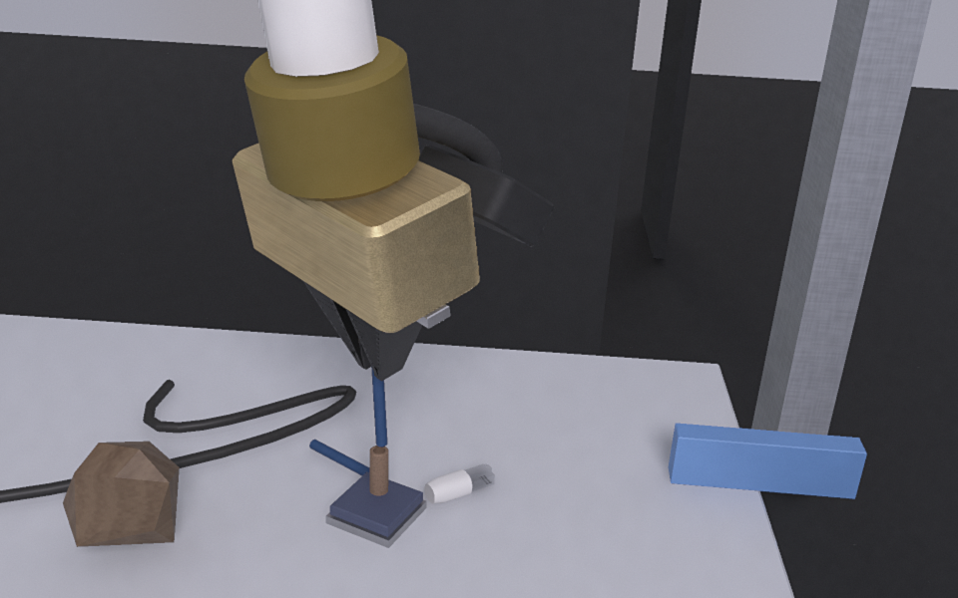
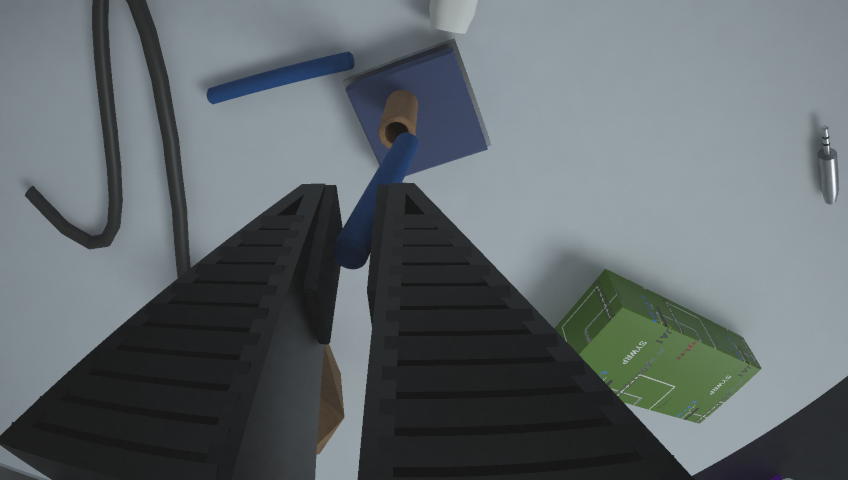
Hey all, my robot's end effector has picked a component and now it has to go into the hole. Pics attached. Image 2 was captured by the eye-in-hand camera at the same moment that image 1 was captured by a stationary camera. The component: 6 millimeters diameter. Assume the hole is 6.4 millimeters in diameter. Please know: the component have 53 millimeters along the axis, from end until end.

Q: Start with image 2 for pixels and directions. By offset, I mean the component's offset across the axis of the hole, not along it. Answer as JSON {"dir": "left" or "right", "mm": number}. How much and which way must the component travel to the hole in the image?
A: {"dir": "left", "mm": 3.2}
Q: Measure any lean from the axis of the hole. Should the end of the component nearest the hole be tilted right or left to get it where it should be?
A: left
